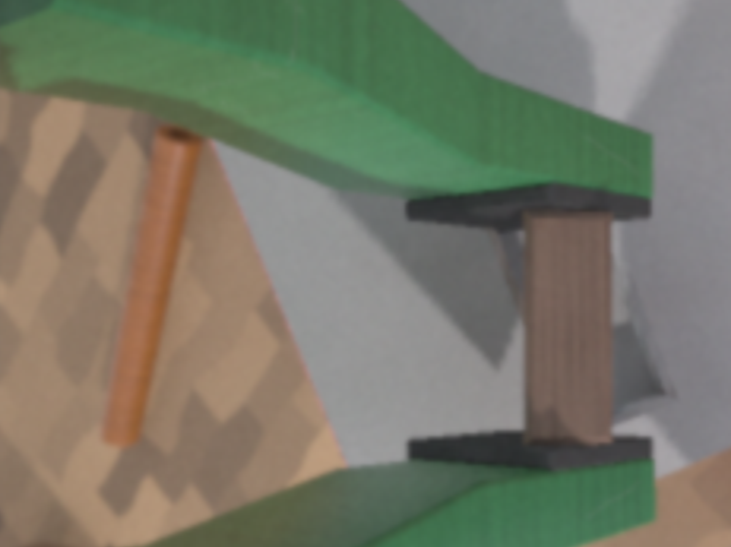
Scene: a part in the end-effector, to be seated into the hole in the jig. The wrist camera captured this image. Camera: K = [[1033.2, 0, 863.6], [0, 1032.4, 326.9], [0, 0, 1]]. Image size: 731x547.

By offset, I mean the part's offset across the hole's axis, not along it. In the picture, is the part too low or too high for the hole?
It's too low in the picture.

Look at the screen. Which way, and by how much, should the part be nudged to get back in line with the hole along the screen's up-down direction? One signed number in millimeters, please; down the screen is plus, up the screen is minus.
-1.9 mm

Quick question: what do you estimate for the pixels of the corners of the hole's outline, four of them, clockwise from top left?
(496, 230), (594, 199), (667, 395), (574, 432)

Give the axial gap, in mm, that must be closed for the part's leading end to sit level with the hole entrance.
Hard to tell when looking along the axis: roughly 1 to 17 mm. A look from the side would help.

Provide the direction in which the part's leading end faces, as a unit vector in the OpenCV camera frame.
[-0.32, 0.00, 0.95]

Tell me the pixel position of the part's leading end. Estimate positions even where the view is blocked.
(560, 328)

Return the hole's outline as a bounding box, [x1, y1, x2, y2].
[496, 199, 667, 432]

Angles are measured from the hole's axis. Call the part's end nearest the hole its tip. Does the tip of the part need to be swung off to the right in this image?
No.

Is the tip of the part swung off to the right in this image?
Yes.

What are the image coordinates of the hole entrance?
(584, 315)

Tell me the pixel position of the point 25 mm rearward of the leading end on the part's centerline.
(568, 327)

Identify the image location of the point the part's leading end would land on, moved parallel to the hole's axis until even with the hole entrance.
(555, 329)

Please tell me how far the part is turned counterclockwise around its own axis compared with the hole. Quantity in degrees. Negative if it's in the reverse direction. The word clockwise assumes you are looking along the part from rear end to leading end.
-20
